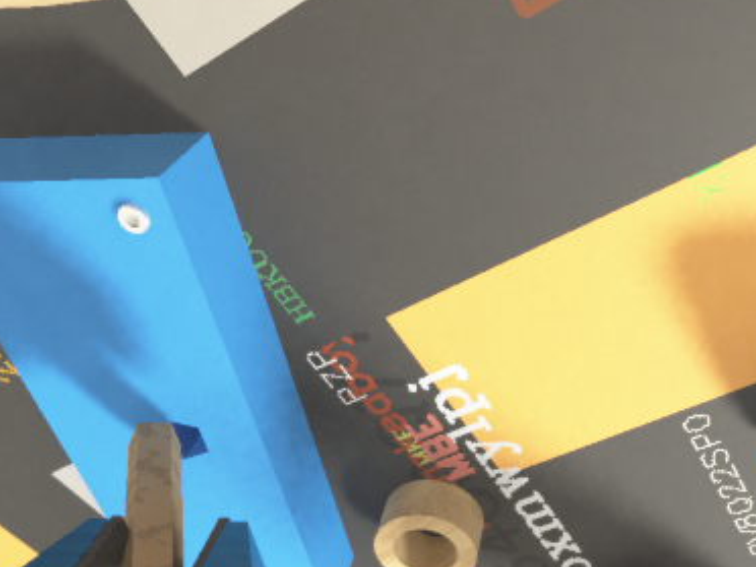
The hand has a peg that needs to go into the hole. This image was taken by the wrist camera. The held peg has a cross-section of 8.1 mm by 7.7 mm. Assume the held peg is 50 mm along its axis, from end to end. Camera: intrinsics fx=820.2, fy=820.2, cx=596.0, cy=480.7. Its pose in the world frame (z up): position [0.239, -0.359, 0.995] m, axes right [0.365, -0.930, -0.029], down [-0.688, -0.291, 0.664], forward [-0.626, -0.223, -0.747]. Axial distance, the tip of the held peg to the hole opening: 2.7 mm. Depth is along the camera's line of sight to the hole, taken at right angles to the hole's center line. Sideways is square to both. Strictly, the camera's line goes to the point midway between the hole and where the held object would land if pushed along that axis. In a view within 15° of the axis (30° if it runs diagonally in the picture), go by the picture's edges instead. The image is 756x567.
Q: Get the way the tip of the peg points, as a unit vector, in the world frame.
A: [-0.16, 0.36, -0.92]
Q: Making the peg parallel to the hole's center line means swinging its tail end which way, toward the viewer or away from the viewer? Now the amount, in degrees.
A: Away, 17 degrees
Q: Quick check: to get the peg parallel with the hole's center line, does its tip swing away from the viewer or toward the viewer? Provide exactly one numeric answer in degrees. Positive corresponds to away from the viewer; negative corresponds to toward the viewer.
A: -17
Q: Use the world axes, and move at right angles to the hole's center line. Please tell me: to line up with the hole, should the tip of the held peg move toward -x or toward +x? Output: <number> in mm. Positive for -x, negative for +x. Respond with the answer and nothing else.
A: 1.1
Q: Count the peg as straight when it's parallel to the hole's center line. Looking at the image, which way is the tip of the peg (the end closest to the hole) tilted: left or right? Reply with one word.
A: left
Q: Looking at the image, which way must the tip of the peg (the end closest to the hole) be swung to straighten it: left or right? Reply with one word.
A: right
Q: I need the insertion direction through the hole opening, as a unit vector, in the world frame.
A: [0.00, 0.00, -1.00]
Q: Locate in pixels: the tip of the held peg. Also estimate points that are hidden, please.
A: (155, 439)
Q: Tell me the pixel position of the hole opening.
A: (182, 440)
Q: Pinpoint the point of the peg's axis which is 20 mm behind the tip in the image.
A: (153, 512)
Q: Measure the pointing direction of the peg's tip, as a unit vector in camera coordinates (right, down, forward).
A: [-0.37, -0.60, 0.71]
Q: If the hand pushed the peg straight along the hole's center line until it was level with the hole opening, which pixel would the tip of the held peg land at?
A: (161, 429)
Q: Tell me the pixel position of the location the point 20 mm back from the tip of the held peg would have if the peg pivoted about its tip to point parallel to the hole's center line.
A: (99, 520)
